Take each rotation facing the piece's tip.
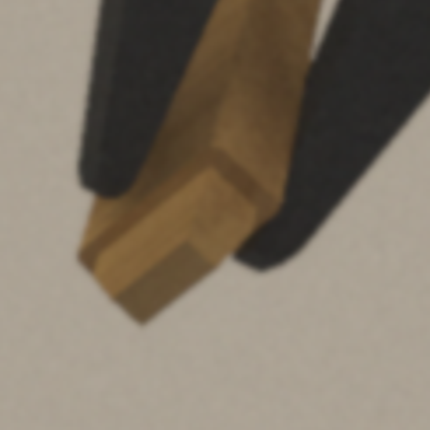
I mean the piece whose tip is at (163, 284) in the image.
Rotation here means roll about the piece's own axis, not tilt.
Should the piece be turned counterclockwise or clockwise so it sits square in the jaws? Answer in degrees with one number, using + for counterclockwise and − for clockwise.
18.6

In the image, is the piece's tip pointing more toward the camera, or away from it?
Toward
